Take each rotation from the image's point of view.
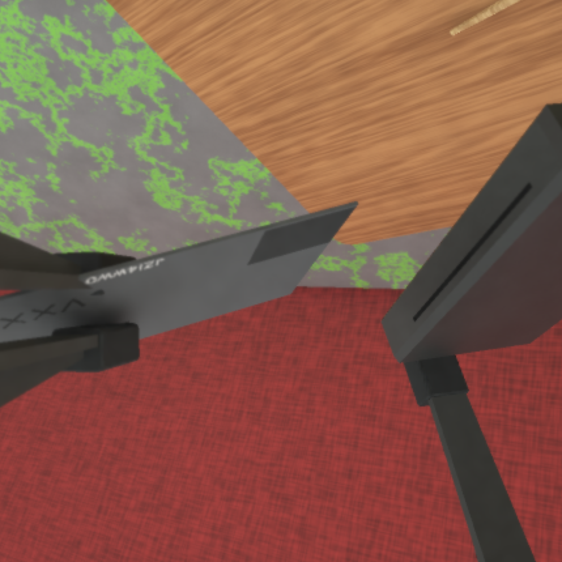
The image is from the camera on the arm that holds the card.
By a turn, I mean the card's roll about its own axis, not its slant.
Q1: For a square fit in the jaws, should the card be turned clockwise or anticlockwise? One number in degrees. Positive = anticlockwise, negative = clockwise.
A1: -22
